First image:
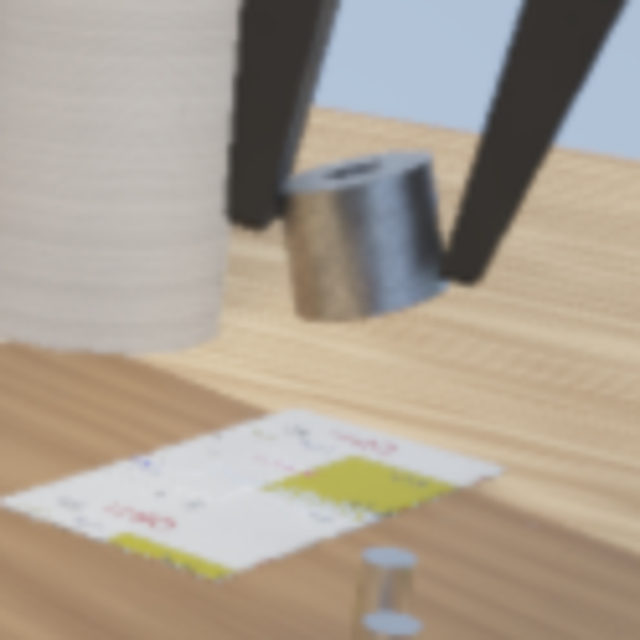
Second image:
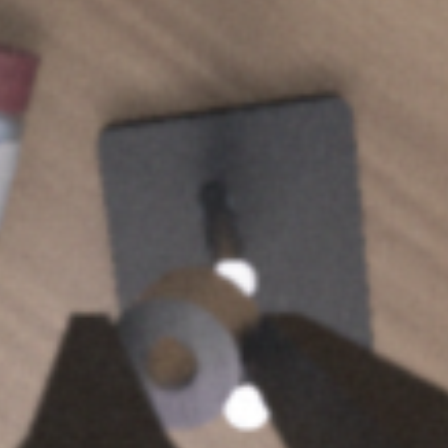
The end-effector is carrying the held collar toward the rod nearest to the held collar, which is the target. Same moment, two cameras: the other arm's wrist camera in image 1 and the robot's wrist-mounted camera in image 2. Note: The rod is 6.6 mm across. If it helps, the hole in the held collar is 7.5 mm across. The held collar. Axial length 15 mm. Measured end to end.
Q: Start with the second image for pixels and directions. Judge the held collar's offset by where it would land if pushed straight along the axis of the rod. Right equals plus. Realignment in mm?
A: 6.1 mm
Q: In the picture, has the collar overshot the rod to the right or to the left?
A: It has overshot to the left.
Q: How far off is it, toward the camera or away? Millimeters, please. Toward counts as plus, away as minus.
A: +3.3 mm
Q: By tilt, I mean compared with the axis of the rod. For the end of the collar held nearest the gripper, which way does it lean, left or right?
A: left
